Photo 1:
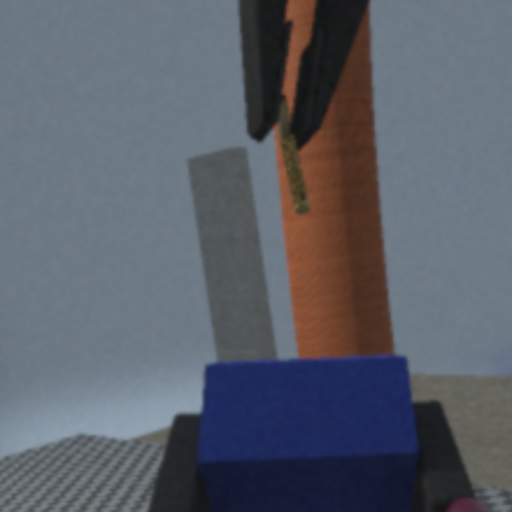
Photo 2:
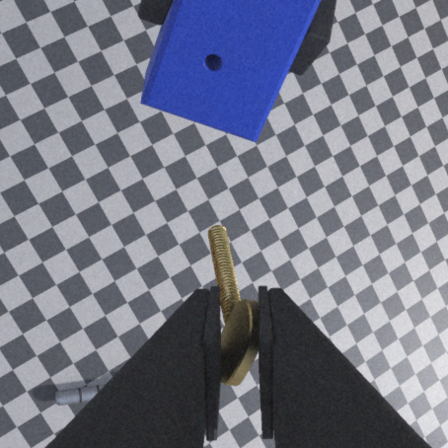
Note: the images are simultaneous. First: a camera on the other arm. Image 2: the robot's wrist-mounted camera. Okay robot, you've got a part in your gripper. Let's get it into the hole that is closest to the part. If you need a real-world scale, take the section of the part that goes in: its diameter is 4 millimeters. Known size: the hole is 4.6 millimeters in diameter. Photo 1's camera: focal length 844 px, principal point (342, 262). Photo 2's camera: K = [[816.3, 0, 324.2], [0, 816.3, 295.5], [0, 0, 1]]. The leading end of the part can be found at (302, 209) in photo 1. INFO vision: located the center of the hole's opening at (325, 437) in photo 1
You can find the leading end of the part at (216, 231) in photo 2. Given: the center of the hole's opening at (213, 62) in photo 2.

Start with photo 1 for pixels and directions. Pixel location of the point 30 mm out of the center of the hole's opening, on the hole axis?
(320, 311)
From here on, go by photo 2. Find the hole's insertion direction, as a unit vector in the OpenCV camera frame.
[-0.08, -0.68, 0.73]
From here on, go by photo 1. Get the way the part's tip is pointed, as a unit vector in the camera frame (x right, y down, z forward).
[0.19, 0.77, -0.61]
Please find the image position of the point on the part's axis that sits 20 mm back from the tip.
(290, 153)
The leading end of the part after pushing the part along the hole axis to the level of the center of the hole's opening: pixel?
(308, 447)
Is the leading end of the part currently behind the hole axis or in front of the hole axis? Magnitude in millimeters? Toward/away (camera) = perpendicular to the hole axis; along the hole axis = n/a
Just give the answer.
3.9 mm behind
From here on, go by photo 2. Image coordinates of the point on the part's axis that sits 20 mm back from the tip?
(230, 299)
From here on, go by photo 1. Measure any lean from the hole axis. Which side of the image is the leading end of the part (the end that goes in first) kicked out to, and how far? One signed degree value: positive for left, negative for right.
-8°
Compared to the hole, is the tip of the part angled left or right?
Right.
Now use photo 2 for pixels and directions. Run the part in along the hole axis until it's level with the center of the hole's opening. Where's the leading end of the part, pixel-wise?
(221, 80)
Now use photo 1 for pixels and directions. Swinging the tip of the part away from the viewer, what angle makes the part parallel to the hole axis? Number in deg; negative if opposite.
-1
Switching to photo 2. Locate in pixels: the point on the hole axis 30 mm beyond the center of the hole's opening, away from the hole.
(210, 124)
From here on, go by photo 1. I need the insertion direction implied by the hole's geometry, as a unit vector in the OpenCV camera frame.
[0.05, 0.77, -0.64]
